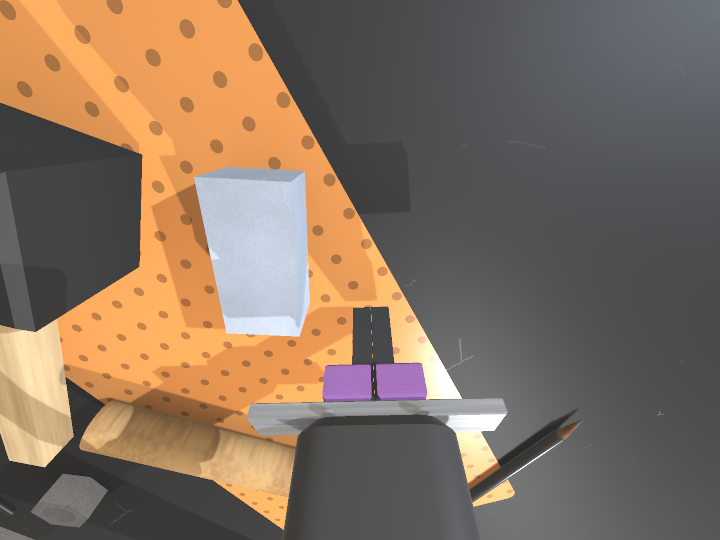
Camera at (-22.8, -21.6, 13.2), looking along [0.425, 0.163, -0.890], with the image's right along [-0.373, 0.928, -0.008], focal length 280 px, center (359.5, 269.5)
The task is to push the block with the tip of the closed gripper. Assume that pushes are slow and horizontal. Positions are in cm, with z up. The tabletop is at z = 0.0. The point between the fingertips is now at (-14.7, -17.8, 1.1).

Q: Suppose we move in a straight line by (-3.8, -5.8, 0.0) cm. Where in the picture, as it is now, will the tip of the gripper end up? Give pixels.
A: (283, 211)

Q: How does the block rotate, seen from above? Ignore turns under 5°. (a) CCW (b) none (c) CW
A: a

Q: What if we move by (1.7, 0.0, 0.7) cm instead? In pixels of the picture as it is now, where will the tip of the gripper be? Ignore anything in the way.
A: (359, 349)

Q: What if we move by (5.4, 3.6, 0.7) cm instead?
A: (391, 409)

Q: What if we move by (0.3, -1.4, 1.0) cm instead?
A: (343, 325)
